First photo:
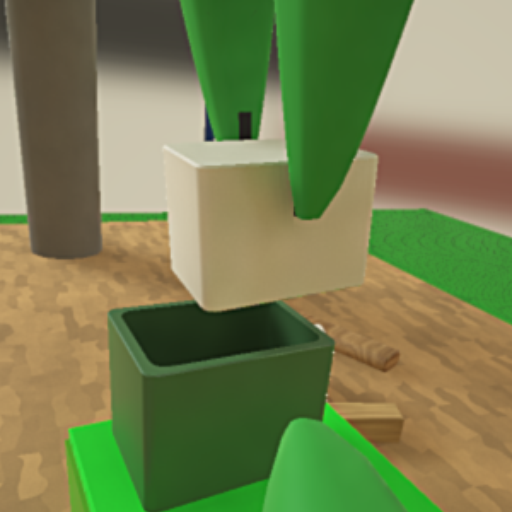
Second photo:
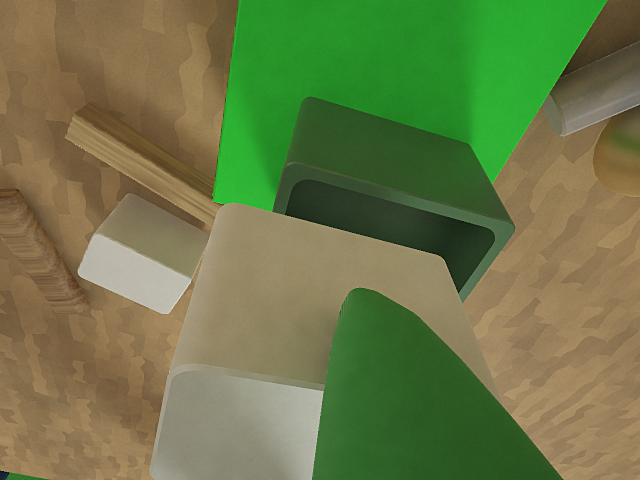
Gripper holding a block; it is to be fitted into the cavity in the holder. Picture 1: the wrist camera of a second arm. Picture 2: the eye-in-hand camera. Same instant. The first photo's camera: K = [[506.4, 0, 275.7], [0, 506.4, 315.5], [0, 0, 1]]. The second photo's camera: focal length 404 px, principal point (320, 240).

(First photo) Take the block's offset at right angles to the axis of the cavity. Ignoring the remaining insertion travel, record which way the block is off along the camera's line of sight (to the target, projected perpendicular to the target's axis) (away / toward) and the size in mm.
Away, 8 mm

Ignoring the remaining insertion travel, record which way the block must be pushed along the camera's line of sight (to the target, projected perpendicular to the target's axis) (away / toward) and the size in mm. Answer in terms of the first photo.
Toward, 8 mm

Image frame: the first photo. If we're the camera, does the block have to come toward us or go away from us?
toward us

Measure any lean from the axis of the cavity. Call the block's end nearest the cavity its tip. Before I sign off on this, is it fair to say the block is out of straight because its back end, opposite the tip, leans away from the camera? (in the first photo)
No

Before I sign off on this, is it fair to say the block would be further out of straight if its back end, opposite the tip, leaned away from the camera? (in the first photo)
No

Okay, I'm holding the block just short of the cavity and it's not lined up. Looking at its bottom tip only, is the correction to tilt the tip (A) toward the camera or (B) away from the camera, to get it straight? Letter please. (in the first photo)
A

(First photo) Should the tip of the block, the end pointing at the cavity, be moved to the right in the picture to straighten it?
No

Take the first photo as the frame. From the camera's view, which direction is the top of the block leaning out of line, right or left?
Left

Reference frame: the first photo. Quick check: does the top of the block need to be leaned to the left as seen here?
No.

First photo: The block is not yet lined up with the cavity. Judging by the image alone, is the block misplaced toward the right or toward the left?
Toward the right

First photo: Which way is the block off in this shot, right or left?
It's off to the right.

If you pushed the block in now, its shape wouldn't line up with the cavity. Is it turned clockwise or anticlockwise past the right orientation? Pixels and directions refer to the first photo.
It's turned clockwise past it.
